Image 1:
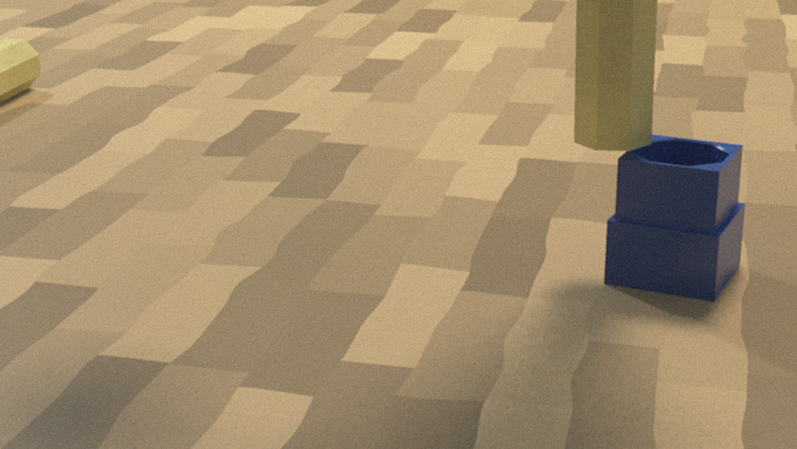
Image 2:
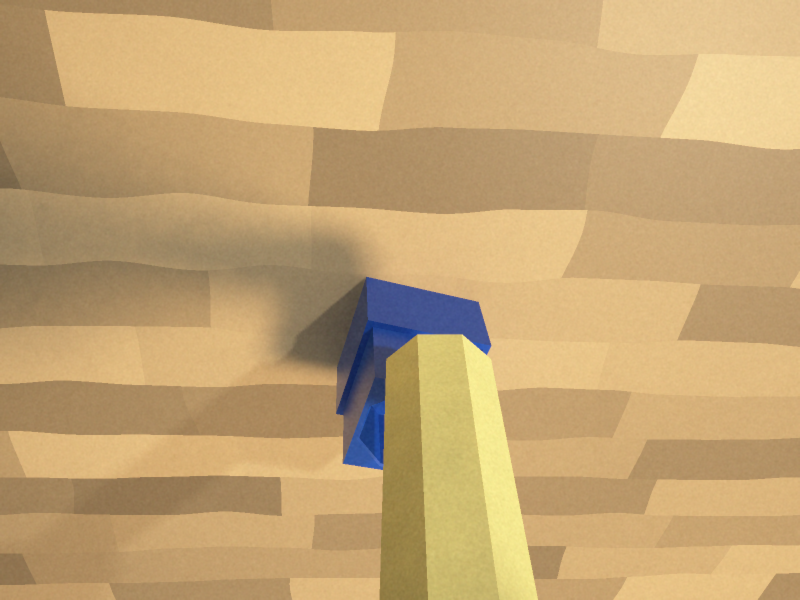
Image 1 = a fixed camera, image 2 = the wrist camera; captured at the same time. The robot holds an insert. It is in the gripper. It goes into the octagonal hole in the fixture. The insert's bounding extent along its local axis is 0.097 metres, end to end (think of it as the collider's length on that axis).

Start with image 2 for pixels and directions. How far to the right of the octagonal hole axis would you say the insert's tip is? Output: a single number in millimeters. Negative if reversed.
7.4
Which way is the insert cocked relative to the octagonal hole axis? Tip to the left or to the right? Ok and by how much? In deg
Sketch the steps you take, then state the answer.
Tip at (437, 375)
50 mm back along its center line: (452, 554)
If it were straight, that would be at (468, 557)
The difference has a component of 16.1 px to the left
At about 5.47 px/mm, that's 16.1 / 5.47 = 2.9 mm
Its rear end leans asin(2.9 / 50) = 3° that way, so its tip points to the right
So: 3° right
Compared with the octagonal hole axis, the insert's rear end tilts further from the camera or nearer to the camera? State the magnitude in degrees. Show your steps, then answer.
If it were straight, the insert would be seen about 42° from end-on
It's seen about 41° from end-on
Its rear end leans 42 - 41 = 1° nearer to the camera, so its tip points further from the camera
So: 1° nearer
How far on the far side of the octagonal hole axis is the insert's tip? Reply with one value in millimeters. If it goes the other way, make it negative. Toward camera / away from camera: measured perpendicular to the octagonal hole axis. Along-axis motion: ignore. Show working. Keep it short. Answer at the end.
Image 2: tip at (437, 375), octagonal hole at (417, 432)
Image 1: tip at (612, 137), octagonal hole at (681, 151)
Let g be the gap along the axis, d the offset away from image 2's camera, and s the offset to the right in image 2
s ≈ 7.4 mm
In image 2 it looks -13.3 mm out along the axis: 0.73 g + 0.68 d - 0.02 s = -13.3
In image 1 it looks -23.0 mm across the axis (right is positive): 0.98 d - 0.18 s = -23.0
Solving: g = 2.6 mm, d = -22.1 mm
So: -22.1
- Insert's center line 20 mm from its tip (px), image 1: (614, 80)
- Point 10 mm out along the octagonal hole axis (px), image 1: (683, 122)
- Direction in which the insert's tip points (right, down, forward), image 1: [0.03, 0.92, 0.39]
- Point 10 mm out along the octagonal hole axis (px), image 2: (420, 461)
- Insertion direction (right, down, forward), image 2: [-0.06, -0.57, 0.82]
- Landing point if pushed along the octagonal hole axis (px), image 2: (436, 368)
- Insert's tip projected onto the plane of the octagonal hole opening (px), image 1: (612, 145)
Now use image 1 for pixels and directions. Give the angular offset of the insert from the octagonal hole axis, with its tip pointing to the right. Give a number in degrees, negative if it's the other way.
1
